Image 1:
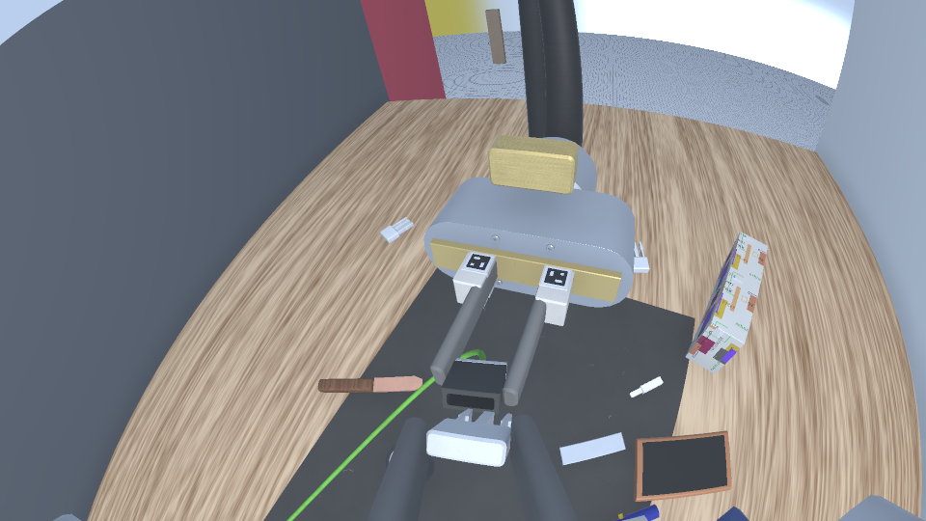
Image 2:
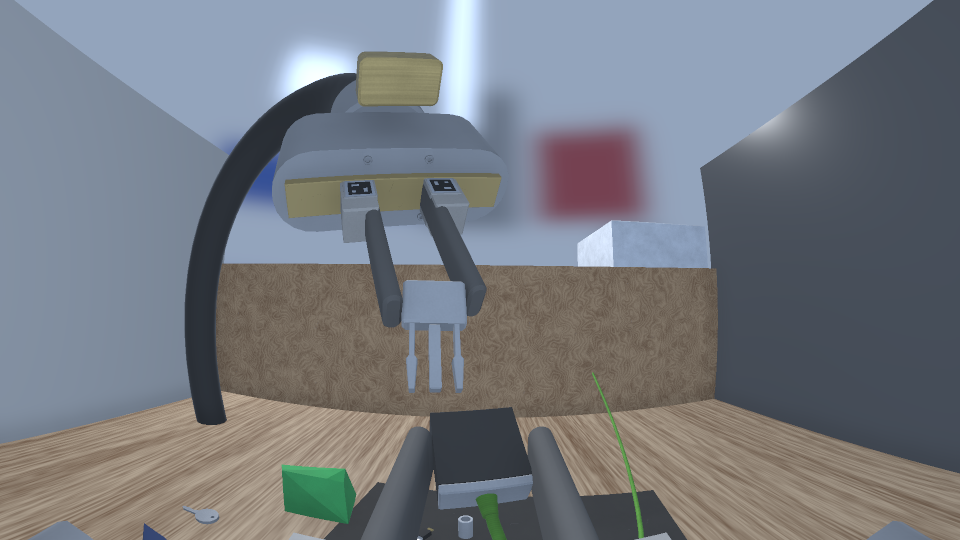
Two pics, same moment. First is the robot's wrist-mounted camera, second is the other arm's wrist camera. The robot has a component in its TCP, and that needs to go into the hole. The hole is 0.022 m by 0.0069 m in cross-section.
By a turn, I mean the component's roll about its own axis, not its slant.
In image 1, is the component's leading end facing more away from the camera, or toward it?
Away
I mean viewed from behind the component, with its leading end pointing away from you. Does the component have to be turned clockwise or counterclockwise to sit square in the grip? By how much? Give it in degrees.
Counterclockwise, 6.8°
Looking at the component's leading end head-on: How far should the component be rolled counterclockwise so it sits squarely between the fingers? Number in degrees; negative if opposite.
-6.8
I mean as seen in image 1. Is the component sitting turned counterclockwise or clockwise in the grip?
Clockwise
